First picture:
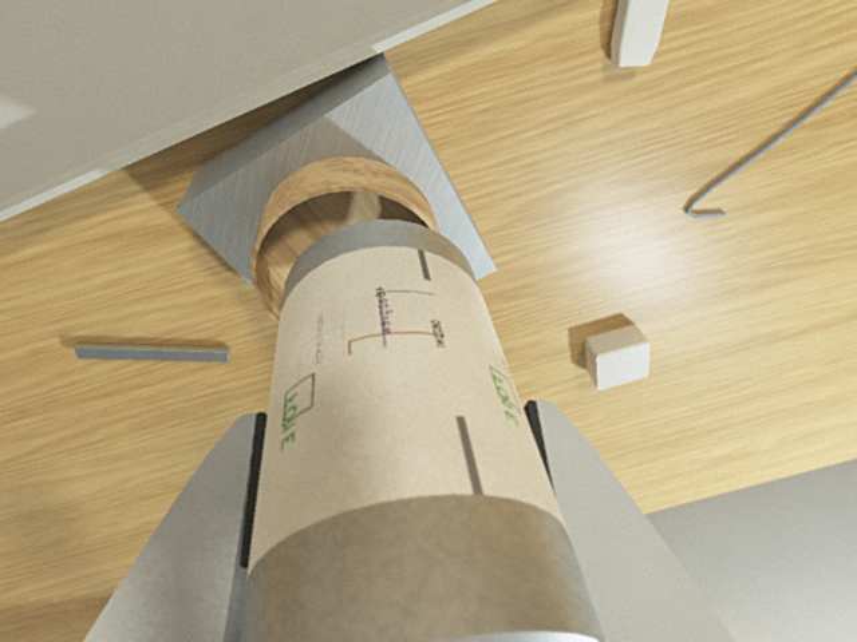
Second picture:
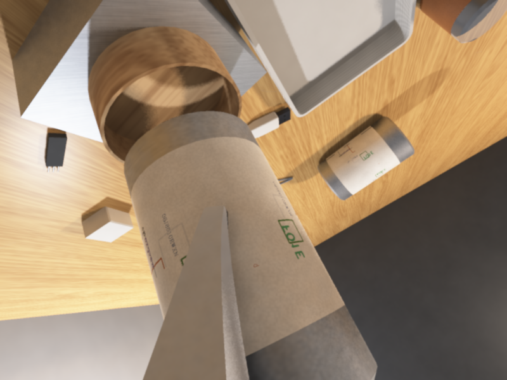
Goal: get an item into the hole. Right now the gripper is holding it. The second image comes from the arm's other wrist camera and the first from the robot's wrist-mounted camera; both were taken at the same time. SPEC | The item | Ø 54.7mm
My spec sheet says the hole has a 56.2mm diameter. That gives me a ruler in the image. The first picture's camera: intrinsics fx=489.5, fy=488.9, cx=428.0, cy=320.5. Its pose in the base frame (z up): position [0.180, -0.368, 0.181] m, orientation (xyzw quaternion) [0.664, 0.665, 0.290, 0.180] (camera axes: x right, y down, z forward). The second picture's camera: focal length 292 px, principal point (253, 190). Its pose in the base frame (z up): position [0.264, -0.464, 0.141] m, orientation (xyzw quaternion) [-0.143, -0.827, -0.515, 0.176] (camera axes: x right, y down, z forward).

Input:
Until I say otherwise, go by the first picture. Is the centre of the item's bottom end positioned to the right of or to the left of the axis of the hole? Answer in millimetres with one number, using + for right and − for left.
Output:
8
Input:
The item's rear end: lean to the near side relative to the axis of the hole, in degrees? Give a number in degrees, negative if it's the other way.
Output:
-2.4
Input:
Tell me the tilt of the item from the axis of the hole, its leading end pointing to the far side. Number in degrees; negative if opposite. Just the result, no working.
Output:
-2.4
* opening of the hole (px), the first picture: (353, 278)
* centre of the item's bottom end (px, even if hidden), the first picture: (382, 300)
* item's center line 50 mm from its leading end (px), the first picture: (399, 447)
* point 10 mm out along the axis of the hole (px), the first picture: (353, 297)
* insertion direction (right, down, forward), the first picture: [-0.15, -0.62, 0.77]
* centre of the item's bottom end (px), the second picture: (191, 156)
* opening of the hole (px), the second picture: (178, 125)
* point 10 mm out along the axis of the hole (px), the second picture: (186, 143)
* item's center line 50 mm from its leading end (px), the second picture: (235, 265)
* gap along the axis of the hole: 11 mm
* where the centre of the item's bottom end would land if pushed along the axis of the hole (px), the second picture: (182, 137)
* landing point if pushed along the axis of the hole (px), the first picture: (379, 278)
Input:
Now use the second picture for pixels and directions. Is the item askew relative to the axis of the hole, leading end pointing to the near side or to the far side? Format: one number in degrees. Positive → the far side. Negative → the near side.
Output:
0.1
